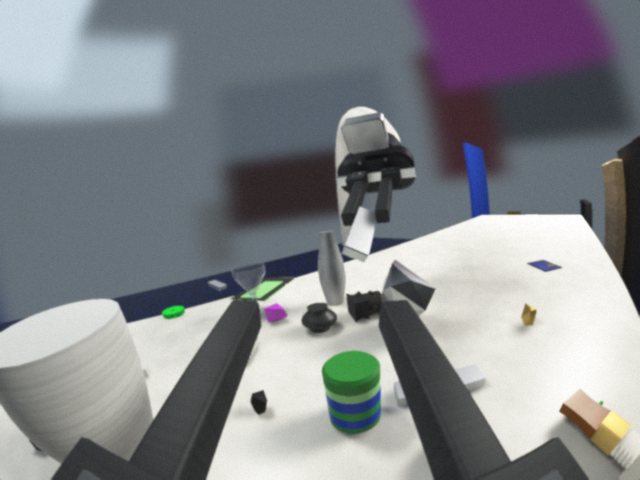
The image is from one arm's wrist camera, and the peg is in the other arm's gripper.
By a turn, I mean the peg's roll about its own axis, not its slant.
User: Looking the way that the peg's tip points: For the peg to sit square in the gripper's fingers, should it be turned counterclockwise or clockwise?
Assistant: clockwise
